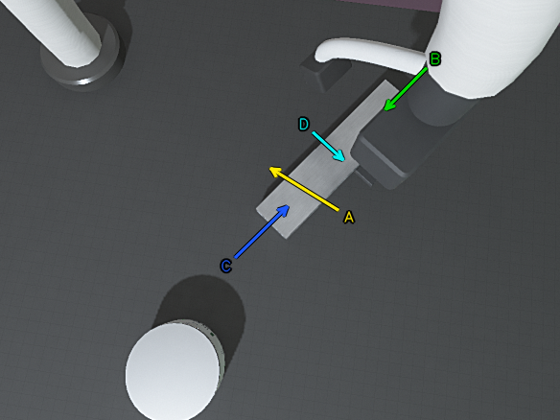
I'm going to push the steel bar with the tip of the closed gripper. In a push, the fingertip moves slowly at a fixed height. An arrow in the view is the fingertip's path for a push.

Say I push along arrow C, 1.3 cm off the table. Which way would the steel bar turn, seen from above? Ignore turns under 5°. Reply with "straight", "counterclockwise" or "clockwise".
straight
